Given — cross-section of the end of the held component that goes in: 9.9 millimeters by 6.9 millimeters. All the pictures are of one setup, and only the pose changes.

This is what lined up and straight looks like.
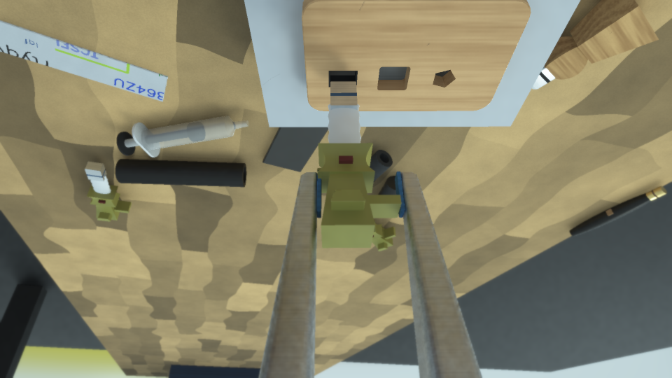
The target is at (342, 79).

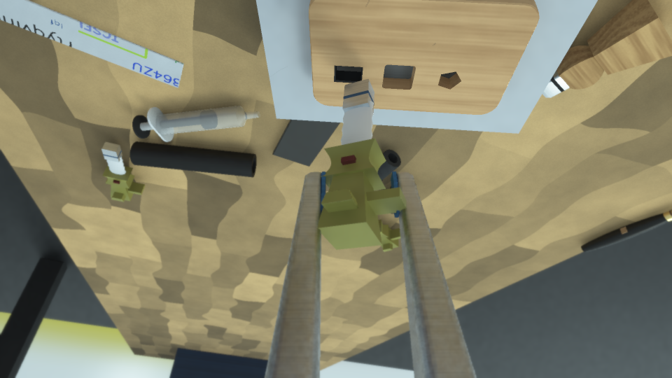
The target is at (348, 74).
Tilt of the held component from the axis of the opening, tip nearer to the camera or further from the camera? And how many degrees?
0°

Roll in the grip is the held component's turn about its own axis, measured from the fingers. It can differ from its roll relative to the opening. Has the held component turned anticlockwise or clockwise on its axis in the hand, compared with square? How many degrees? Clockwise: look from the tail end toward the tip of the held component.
anticlockwise, 23°
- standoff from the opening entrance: 7 mm

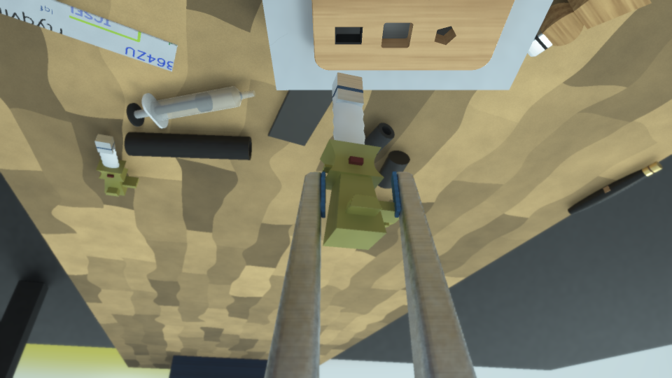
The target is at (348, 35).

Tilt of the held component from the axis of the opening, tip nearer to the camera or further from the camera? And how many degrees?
nearer, 5°

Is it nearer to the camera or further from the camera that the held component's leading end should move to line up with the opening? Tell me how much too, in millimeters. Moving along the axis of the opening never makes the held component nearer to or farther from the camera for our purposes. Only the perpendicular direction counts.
nearer, 1 mm

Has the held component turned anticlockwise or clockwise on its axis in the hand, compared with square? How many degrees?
clockwise, 16°
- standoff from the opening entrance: 26 mm

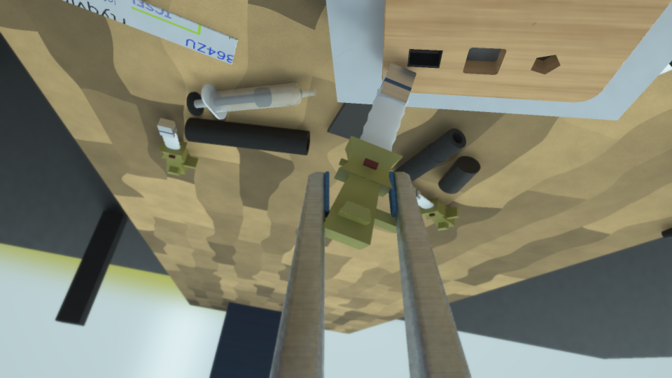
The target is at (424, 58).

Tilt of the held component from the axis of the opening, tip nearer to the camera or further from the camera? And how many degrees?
nearer, 7°

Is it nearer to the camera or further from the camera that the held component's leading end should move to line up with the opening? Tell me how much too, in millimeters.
nearer, 5 mm

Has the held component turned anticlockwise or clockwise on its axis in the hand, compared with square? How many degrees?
clockwise, 8°
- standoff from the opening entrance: 2 mm

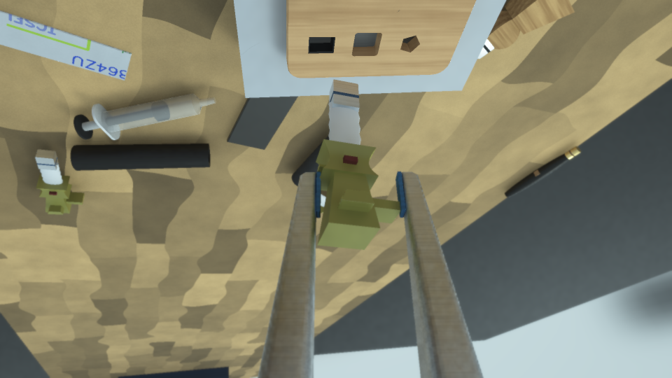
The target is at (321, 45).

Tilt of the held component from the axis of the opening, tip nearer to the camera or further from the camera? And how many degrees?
further, 2°

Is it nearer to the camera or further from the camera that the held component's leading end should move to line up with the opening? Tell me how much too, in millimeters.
further, 1 mm

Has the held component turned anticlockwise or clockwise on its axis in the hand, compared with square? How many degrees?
clockwise, 14°
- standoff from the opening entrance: 29 mm

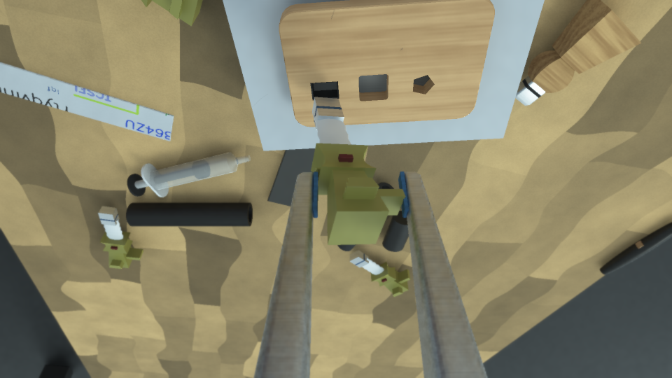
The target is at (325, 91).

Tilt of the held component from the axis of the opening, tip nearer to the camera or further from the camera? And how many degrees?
further, 1°

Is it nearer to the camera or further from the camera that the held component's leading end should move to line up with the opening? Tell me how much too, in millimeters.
nearer, 2 mm

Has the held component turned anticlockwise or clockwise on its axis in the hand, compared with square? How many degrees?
clockwise, 11°
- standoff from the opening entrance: 7 mm

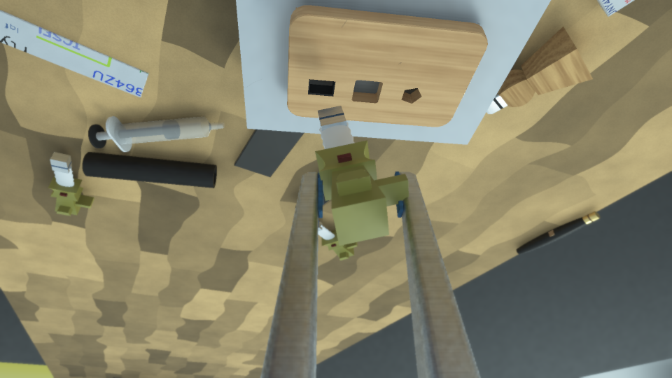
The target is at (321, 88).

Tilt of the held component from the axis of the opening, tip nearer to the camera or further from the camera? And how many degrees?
further, 15°

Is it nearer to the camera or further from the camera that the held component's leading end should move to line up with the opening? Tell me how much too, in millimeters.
nearer, 1 mm

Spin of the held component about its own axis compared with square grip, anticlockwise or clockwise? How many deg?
anticlockwise, 9°
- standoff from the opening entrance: 16 mm

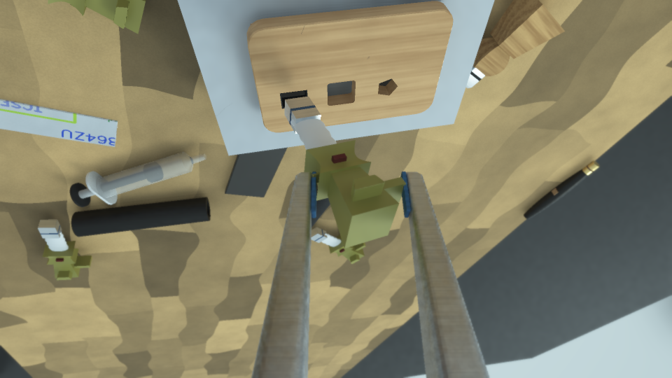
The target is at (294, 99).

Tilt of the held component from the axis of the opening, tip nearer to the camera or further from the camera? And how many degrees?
further, 3°

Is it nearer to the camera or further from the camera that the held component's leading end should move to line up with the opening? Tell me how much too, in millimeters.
further, 5 mm

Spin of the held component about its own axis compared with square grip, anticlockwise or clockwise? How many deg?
clockwise, 7°
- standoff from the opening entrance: 9 mm
